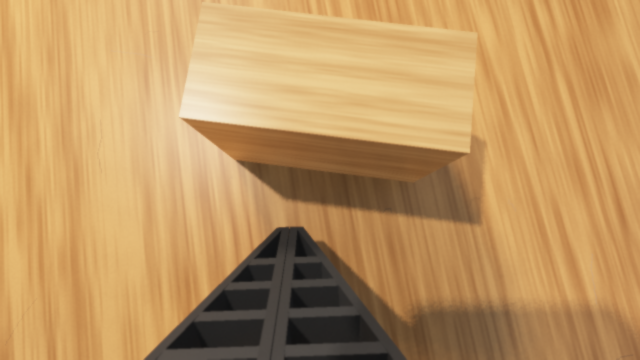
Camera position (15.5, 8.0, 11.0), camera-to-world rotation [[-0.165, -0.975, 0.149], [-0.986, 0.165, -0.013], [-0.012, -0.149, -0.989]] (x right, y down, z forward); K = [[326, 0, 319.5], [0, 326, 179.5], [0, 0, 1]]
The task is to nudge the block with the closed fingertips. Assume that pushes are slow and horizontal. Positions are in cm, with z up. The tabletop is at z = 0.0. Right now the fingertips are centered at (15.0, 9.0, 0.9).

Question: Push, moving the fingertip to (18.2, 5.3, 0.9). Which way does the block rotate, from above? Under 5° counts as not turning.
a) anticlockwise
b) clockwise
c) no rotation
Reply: a

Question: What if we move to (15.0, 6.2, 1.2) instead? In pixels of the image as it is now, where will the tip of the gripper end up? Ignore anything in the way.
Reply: (386, 234)
